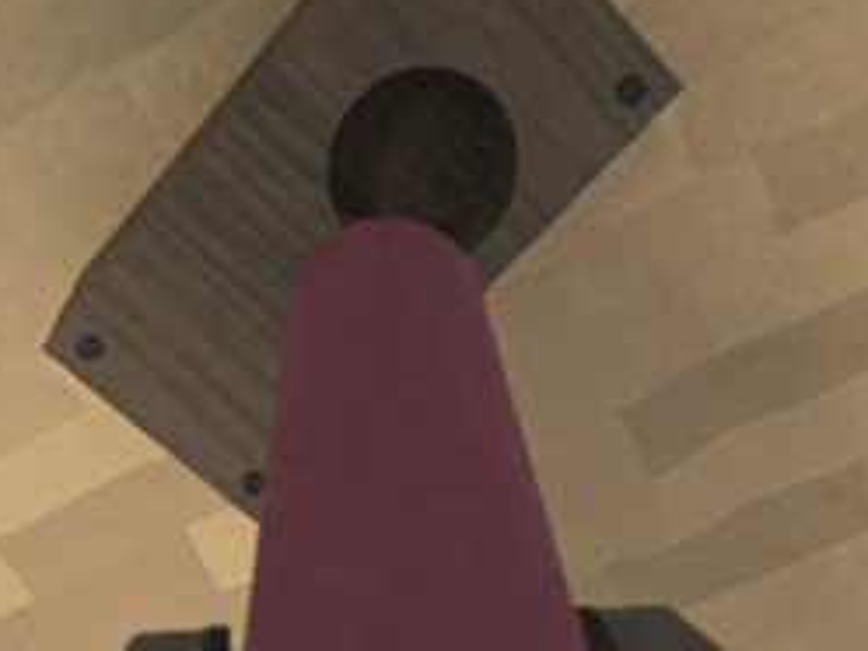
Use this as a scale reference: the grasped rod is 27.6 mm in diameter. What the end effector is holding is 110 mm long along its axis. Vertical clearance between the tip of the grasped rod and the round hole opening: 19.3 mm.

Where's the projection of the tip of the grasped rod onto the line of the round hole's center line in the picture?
(438, 197)
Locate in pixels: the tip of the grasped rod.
(383, 318)
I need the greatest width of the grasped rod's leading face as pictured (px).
199
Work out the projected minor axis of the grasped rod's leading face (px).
190
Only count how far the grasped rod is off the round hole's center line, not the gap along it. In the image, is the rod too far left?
Yes
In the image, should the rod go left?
No
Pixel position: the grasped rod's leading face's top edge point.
(389, 217)
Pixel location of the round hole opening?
(422, 171)
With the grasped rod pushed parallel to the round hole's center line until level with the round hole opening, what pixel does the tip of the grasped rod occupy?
(373, 282)
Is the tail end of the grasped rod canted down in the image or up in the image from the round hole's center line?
down
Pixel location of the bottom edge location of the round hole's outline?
(416, 268)
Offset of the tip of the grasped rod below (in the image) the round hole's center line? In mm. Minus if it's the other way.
16.2
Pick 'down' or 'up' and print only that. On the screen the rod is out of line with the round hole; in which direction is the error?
down
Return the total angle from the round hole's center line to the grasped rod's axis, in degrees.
4
